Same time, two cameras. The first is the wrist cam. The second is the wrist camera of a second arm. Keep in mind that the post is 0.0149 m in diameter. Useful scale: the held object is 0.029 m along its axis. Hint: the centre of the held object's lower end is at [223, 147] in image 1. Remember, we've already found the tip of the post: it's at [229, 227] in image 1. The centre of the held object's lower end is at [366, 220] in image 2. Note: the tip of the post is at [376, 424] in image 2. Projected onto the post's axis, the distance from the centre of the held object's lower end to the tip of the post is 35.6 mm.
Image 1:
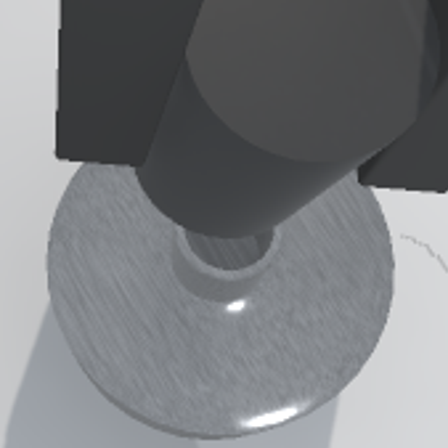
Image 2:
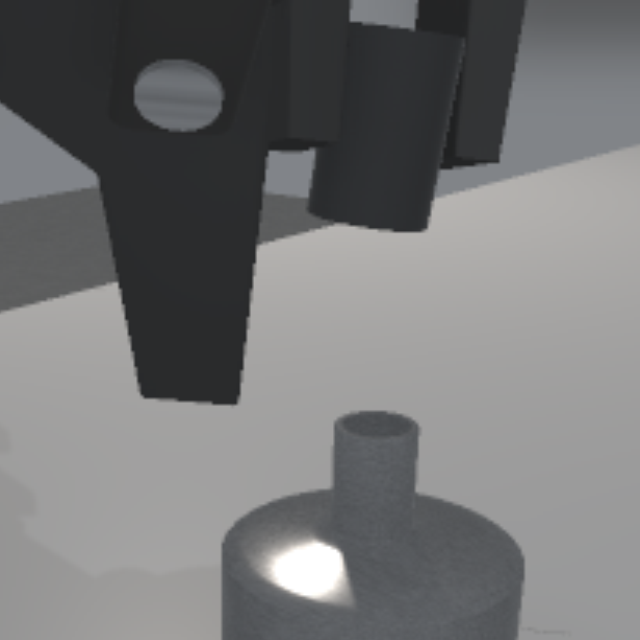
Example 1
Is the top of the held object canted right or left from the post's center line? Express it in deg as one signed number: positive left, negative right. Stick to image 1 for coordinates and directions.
-9
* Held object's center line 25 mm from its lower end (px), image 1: [296, 57]
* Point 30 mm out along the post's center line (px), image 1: [252, 164]
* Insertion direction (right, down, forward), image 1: [0.15, 0.24, 0.96]
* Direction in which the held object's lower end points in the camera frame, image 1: [0.00, 0.22, 0.98]
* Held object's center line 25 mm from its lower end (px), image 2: [396, 56]
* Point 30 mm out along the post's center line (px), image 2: [385, 253]
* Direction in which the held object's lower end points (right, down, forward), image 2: [-0.13, 0.93, 0.35]
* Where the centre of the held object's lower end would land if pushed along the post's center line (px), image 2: [357, 427]
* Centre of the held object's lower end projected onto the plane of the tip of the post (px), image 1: [202, 225]
